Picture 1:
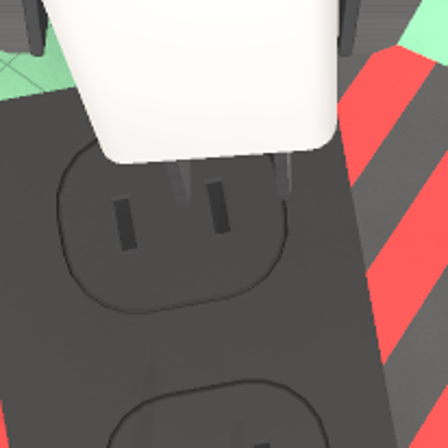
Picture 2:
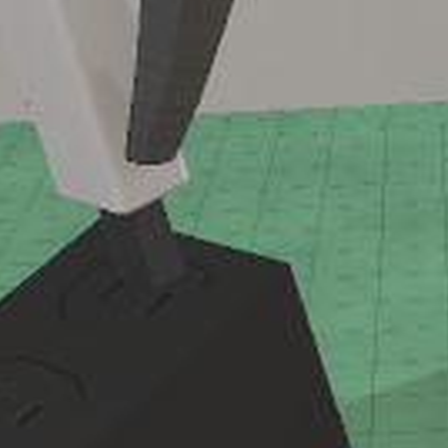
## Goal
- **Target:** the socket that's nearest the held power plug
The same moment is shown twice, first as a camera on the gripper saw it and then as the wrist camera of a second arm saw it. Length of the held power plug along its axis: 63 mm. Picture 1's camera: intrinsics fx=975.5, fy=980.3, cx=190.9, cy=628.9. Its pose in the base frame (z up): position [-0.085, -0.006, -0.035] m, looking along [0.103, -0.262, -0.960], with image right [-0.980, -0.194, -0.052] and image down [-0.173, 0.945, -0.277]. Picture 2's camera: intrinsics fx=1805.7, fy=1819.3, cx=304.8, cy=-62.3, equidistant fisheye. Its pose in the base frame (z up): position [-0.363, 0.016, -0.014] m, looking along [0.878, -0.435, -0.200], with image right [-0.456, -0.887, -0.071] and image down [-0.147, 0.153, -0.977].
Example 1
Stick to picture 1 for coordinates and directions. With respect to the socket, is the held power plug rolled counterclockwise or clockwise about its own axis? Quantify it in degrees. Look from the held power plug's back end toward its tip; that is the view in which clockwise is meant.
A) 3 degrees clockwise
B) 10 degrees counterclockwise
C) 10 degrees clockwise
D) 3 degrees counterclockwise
C

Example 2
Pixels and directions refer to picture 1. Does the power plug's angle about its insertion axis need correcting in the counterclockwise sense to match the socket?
Yes.

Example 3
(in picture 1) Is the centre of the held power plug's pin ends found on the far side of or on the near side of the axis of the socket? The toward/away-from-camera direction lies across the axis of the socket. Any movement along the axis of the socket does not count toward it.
Far side

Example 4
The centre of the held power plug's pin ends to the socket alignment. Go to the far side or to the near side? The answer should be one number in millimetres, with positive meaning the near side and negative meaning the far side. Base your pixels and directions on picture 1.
1.8

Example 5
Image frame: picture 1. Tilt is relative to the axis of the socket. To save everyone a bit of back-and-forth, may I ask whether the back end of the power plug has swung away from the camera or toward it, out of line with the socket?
Away

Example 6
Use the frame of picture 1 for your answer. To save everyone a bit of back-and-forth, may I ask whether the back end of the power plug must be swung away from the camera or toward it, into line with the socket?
Toward

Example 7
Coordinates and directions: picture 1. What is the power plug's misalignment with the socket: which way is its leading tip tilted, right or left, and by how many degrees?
Right, 8 degrees
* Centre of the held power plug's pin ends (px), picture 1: x=234, y=180
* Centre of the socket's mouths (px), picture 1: x=171, y=215
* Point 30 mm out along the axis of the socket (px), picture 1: x=166, y=93
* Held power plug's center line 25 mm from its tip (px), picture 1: x=209, y=45
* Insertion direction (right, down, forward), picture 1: [0.00, -0.01, 1.00]
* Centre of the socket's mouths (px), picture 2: x=133, y=294
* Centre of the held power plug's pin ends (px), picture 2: x=153, y=274
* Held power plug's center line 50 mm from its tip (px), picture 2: x=70, y=25
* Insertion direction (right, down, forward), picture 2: [0.26, 0.88, 0.40]
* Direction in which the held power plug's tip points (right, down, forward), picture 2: [0.27, 0.93, 0.23]
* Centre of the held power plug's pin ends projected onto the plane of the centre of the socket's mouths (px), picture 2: x=163, y=303
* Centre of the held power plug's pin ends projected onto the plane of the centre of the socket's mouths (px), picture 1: x=231, y=203
